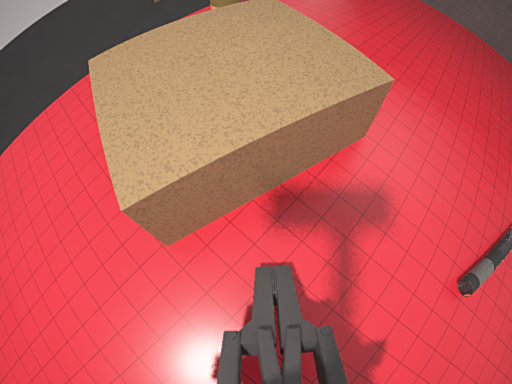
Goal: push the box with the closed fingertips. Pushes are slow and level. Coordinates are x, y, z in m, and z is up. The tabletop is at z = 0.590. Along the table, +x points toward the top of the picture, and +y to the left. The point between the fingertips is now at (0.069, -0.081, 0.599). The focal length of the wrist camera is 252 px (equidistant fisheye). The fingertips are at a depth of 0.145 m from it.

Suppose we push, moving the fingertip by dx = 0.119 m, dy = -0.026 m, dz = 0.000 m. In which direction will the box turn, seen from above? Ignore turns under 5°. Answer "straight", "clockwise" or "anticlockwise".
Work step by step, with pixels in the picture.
The push goes from (272, 273) to (300, 119).
In the picture, it goes mostly up.
The center of mass is at (225, 88). Projected to the push's height, it's at (228, 110).
The push's line passes right of the center of mass.
Pushing up, right of the center of mass, turns it counterclockwise.
Answer: anticlockwise

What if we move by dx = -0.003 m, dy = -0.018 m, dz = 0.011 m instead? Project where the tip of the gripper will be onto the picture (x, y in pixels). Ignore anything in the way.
(305, 275)

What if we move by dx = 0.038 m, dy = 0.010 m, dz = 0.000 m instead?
(255, 214)

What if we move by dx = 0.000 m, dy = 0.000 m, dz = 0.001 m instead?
(272, 273)

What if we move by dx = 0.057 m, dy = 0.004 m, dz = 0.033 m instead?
(266, 161)
